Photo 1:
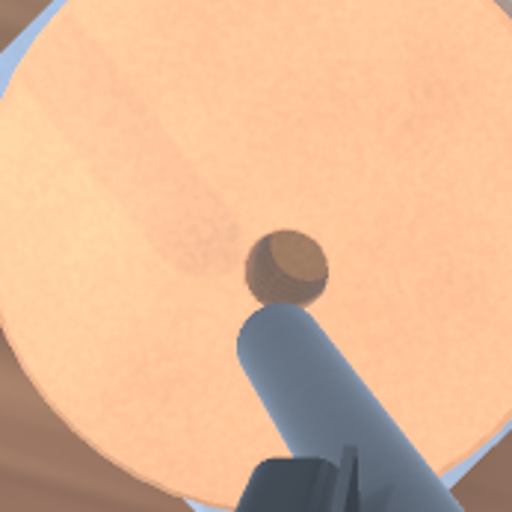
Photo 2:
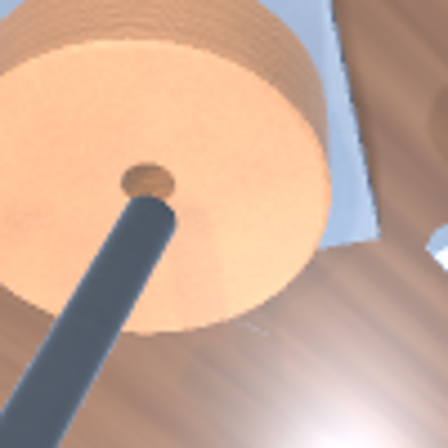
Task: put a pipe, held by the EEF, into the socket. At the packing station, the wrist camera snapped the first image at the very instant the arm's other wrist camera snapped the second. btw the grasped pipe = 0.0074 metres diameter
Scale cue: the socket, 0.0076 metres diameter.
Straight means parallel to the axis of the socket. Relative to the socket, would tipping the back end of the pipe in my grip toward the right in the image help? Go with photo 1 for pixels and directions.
No

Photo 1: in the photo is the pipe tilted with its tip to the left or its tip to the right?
left

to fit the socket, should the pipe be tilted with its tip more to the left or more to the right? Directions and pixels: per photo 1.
right

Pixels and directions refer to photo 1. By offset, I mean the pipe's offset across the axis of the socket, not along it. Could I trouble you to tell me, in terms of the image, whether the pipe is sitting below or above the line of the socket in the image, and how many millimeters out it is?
Below, 4.3 mm

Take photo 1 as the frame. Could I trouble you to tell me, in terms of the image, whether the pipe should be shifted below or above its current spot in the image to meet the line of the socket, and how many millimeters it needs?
Above, 4.3 mm

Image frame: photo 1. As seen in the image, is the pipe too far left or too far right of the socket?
Too far right
